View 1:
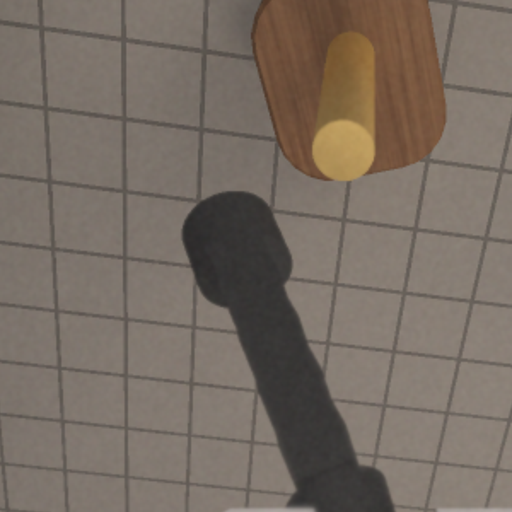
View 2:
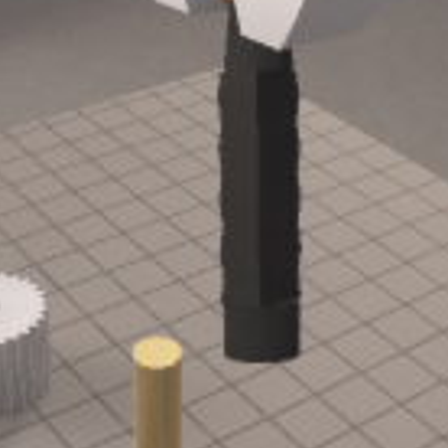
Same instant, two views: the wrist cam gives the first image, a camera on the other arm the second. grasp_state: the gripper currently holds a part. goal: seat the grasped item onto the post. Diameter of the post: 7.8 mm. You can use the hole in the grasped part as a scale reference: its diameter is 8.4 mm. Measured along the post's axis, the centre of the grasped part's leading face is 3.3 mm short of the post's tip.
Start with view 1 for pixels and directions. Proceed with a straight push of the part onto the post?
No. Tilt the part's tail end 24° to the left and 12° nearer to the camera, pivoting on its leading end. Move the part 12.2 mm to the right and 12.0 mm nearer to the camera. Then push it straight on.
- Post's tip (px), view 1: [343, 151]
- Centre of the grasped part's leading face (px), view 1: [227, 227]
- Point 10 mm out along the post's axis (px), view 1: [341, 181]
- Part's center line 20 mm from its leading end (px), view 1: [272, 338]
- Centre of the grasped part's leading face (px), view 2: [262, 355]
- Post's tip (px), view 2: [156, 352]
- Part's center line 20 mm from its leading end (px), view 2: [261, 225]
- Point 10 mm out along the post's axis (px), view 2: [156, 301]
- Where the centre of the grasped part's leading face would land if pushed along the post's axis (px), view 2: [261, 372]
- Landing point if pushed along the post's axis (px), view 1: [230, 217]
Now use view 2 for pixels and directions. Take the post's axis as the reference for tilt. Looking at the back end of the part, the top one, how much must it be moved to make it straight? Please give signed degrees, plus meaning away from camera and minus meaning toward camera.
-26°
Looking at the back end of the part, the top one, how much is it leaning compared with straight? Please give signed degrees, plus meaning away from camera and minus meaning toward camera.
+26°
